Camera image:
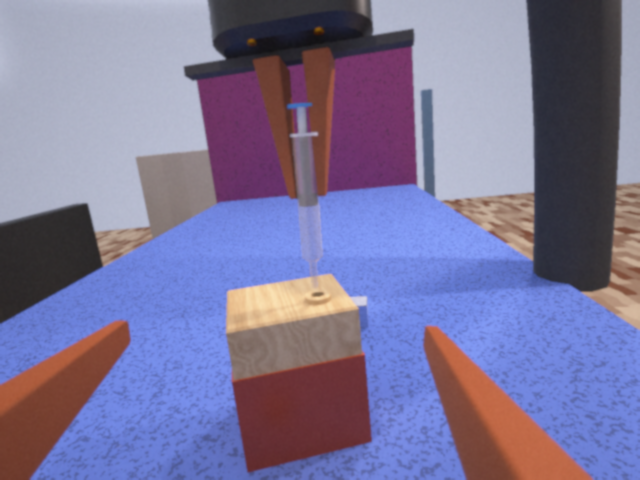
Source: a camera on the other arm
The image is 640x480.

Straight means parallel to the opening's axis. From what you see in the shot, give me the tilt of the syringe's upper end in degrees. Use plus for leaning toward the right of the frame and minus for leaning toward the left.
2°
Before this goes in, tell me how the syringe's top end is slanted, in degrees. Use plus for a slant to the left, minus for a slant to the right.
-2°
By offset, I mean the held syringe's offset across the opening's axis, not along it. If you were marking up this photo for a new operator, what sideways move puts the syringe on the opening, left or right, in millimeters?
Right, 1.2 mm
